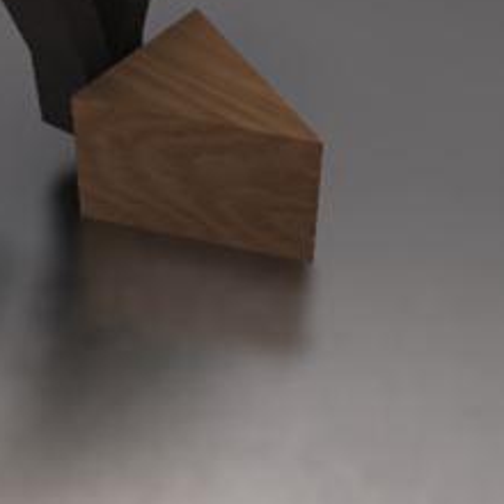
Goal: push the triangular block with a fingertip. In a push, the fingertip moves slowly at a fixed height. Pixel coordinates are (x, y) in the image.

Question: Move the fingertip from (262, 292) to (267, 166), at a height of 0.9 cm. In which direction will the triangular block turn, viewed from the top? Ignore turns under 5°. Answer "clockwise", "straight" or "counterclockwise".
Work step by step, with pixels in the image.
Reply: In the image, it goes mostly up.
The center of mass is at (195, 140). Projected to the push's height, it's at (195, 172).
The push's line passes right of the center of mass.
Pushing up, right of the center of mass, turns it counterclockwise.
Answer: counterclockwise
